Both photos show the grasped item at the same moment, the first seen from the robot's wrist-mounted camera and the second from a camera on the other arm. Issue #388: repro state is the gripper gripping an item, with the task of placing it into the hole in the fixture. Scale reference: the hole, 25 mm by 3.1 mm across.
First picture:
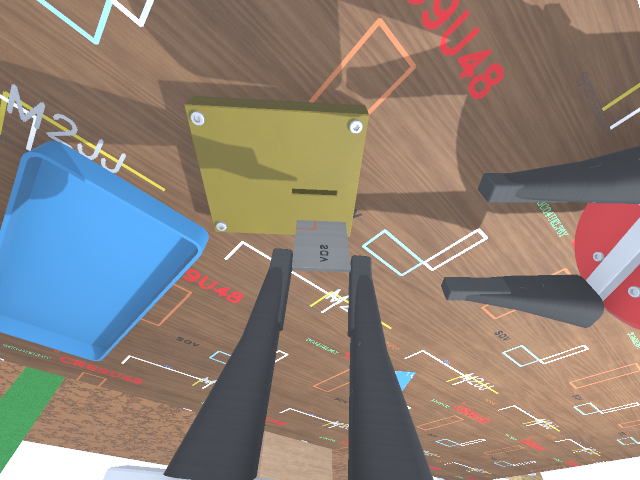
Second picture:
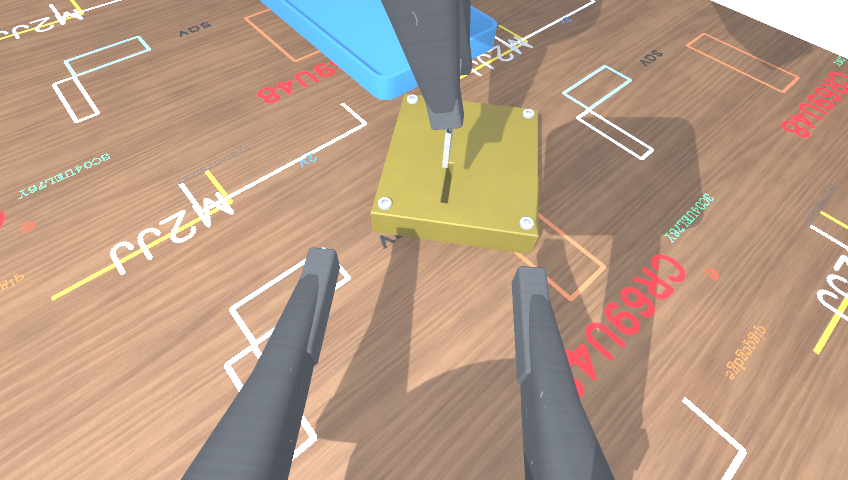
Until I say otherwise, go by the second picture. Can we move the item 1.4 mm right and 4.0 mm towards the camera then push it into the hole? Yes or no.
No. That move goes the wrong way. Move the item 1.4 mm right and 4.0 mm away from the camera. Then push it straight in.
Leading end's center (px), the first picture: (321, 222)
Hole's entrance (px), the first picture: (313, 192)
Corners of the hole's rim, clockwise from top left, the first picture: (291, 189), (336, 191), (336, 195), (291, 193)
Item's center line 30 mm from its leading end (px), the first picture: (321, 266)
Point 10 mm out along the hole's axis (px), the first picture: (313, 202)
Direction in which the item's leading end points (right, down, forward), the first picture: [0.00, -0.65, 0.76]
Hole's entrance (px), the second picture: (447, 181)
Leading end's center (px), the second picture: (448, 146)
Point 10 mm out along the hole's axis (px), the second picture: (449, 166)
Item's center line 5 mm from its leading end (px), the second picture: (449, 137)
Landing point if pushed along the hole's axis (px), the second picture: (443, 187)
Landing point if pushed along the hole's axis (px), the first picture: (321, 194)

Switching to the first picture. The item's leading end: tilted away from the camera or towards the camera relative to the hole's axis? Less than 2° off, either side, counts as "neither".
neither

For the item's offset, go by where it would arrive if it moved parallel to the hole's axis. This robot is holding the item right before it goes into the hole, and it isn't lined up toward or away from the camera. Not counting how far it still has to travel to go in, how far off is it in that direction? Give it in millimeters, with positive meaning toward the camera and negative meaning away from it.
-1.4 mm
